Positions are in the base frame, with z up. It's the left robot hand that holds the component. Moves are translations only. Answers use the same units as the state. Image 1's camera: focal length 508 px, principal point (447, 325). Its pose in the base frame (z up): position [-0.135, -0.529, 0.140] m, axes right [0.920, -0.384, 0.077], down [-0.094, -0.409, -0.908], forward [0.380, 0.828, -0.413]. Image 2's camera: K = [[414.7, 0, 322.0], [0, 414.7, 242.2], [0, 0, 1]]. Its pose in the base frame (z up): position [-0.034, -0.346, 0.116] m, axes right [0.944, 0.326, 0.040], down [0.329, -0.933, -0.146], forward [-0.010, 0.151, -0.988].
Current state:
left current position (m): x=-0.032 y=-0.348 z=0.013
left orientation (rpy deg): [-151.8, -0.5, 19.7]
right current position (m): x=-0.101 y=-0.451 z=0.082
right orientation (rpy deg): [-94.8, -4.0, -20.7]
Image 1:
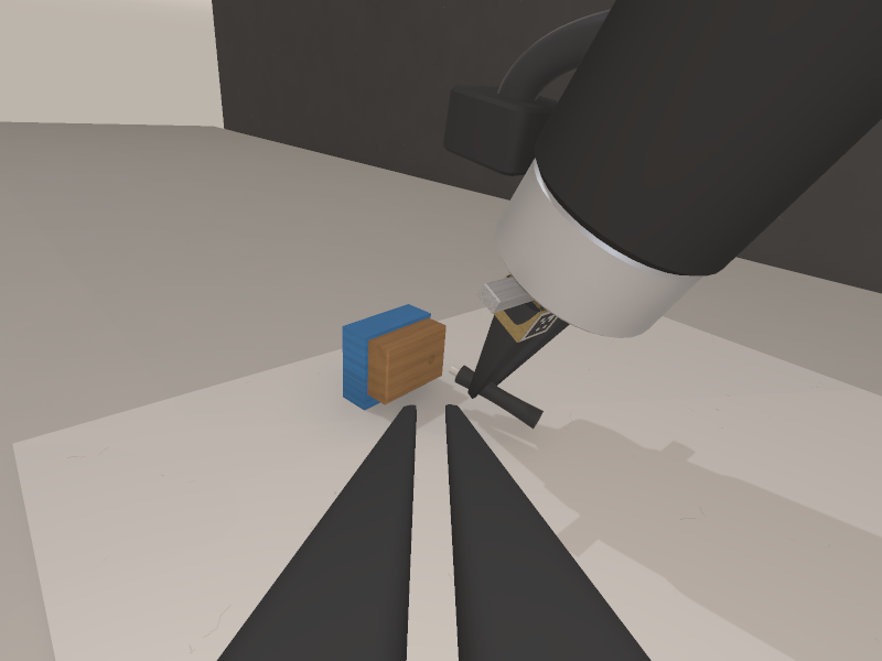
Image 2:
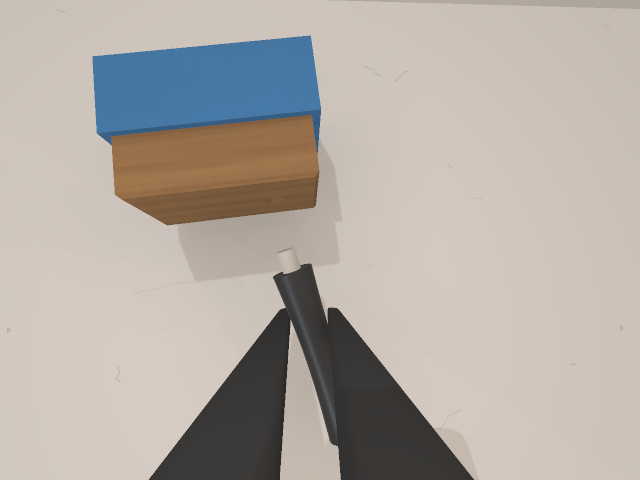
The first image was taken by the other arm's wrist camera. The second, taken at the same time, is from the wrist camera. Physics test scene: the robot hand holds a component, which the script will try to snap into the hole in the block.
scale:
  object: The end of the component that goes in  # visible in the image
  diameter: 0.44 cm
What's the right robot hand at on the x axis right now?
-0.101 m
